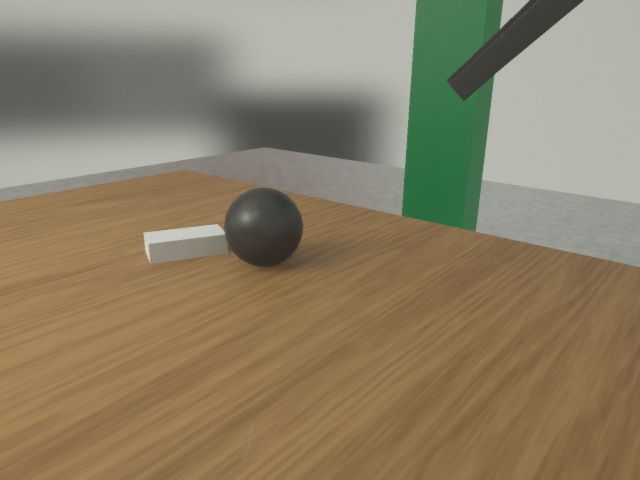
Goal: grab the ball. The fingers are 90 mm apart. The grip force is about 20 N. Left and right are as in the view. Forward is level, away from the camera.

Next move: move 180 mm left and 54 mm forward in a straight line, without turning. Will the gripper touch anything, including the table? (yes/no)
no
